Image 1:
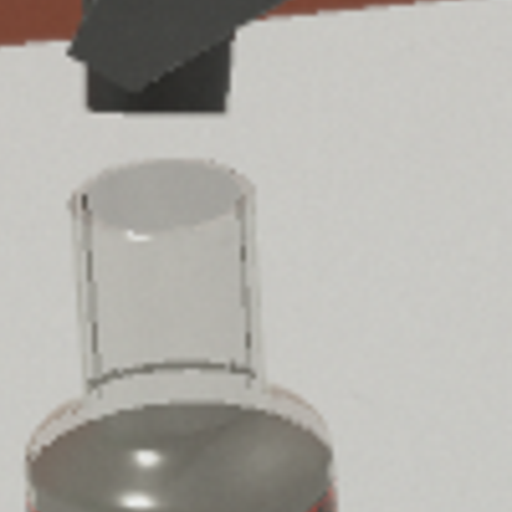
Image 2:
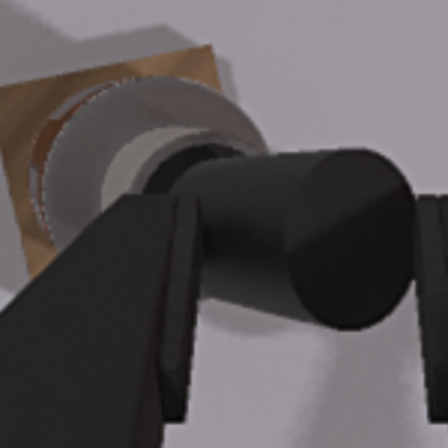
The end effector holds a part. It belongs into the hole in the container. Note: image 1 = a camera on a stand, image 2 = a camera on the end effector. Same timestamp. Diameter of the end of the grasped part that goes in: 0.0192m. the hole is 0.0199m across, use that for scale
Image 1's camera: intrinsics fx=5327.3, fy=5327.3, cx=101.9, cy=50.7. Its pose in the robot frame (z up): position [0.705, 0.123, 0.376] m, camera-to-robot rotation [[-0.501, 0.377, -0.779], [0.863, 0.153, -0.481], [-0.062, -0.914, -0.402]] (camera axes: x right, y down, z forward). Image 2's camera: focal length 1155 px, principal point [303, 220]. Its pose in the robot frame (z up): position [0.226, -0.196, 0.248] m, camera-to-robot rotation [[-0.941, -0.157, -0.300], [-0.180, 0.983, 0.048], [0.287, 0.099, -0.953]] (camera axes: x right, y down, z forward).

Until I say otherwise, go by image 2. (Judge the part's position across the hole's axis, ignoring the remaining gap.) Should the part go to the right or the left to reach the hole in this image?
The right

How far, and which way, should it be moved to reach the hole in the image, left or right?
1 mm right

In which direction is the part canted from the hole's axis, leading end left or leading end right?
left

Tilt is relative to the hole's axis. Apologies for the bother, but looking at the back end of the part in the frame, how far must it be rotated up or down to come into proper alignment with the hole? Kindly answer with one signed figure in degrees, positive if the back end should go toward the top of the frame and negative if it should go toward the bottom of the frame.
-2°

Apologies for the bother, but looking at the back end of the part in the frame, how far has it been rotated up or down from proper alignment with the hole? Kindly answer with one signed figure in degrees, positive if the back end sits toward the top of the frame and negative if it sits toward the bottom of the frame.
+2°
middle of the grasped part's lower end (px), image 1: [155, 112]
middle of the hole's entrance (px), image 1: [162, 195]
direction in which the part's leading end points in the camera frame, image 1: [-0.04, 1.00, 0.03]
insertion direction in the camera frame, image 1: [0.06, 0.91, 0.40]
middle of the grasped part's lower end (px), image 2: [218, 228]
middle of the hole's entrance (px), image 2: [209, 215]
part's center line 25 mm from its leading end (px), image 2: [348, 239]
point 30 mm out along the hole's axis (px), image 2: [264, 241]
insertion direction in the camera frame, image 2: [-0.29, -0.10, 0.95]
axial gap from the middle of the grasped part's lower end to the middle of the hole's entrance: 12 mm
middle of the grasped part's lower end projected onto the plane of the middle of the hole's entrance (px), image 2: [199, 219]
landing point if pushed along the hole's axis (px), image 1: [161, 201]
